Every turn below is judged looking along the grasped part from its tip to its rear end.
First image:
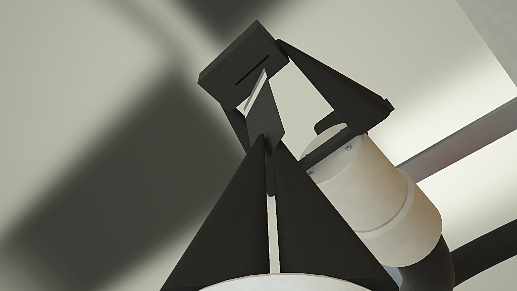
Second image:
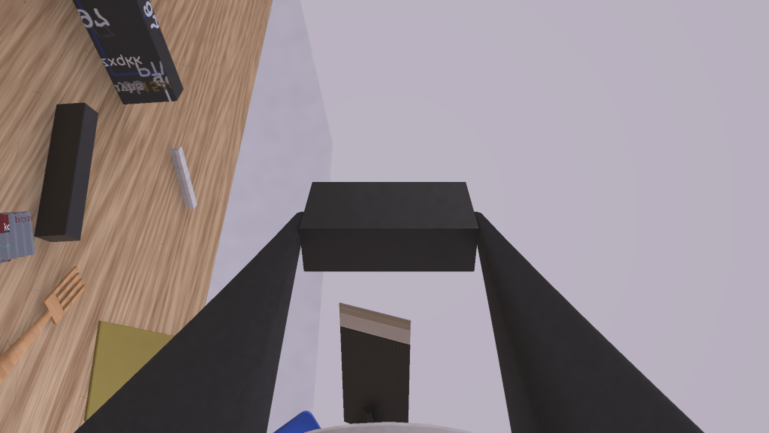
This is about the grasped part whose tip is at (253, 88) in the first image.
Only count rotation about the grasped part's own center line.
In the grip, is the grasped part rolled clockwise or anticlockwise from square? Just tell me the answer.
Anticlockwise
